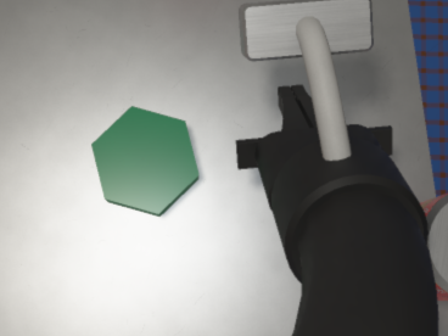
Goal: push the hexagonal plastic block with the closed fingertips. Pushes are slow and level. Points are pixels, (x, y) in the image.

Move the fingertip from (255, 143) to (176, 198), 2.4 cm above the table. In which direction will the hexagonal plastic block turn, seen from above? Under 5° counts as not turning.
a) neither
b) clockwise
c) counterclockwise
b
